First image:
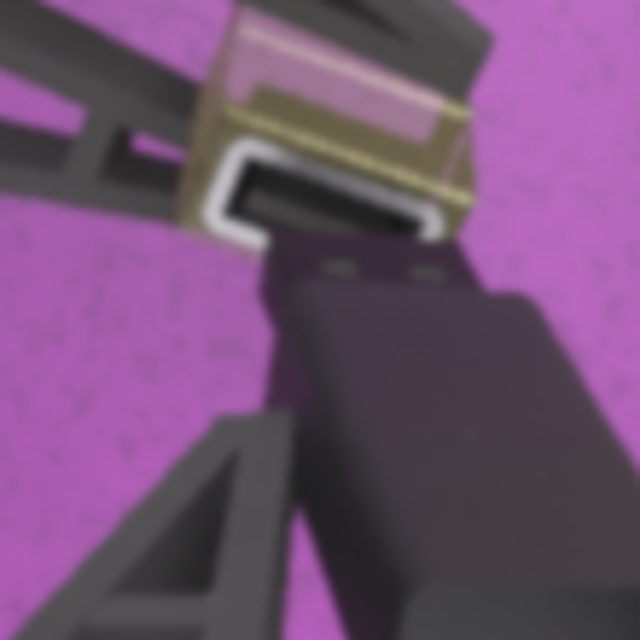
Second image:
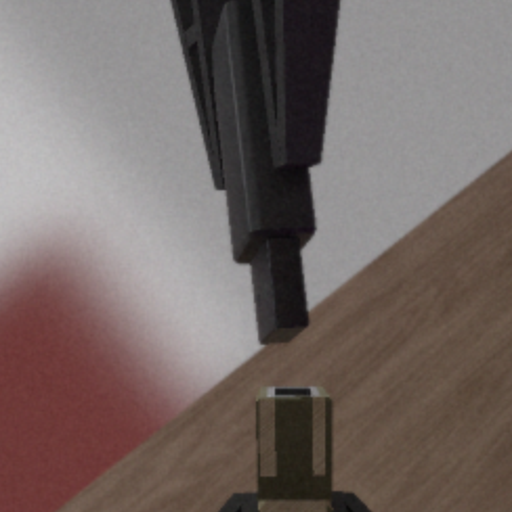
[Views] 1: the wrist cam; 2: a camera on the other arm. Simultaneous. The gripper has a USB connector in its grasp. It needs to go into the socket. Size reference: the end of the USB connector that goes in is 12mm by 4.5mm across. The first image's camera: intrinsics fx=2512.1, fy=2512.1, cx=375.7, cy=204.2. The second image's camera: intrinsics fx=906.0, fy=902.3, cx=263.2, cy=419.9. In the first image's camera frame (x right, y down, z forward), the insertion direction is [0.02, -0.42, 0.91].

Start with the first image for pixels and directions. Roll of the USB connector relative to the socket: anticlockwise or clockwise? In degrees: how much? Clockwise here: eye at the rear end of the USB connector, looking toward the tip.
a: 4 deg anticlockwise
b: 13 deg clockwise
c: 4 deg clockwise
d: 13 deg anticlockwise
d

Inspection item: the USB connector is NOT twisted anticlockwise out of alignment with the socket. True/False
False

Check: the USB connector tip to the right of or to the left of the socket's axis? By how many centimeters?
Right, 0.23 cm

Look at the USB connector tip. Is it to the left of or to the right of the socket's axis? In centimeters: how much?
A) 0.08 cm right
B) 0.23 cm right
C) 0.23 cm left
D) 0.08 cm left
B

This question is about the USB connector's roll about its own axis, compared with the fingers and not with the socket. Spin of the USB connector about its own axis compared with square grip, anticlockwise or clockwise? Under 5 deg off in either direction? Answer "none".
Clockwise

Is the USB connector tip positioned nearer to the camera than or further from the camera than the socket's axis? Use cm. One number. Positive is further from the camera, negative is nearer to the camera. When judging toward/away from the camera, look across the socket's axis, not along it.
-0.04

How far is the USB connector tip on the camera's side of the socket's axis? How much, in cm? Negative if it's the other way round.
0.04

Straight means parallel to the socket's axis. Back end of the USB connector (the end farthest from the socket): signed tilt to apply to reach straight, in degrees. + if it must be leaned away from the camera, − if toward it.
2°

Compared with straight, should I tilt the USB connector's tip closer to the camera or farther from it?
Closer to the camera.

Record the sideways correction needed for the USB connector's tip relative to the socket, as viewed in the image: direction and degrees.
Right, 13°

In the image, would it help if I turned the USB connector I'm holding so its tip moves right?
Yes
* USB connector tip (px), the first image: (358, 266)
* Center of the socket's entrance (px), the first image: (323, 218)
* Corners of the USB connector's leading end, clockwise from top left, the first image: (265, 225), (460, 237), (448, 305), (255, 294)
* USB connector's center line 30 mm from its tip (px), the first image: (478, 518)
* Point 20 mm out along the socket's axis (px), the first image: (310, 370)
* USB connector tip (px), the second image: (283, 336)
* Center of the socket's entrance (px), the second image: (292, 391)
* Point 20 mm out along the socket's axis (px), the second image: (291, 239)
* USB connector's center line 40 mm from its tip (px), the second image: (250, 51)
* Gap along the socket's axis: 0.74 cm
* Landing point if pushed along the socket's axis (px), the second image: (284, 390)
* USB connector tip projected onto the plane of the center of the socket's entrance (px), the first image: (360, 214)
